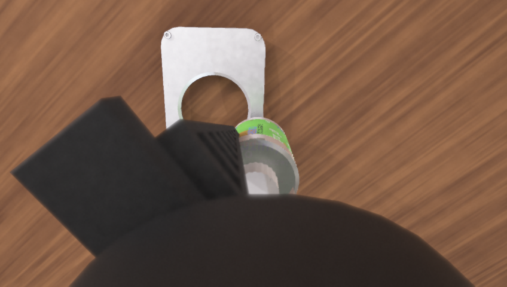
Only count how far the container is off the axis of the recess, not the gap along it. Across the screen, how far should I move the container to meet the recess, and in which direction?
31.5 mm to the left
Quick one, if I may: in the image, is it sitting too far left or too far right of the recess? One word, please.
right
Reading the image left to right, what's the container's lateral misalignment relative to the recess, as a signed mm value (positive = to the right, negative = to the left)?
+31.5 mm
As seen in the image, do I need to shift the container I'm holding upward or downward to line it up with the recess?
upward
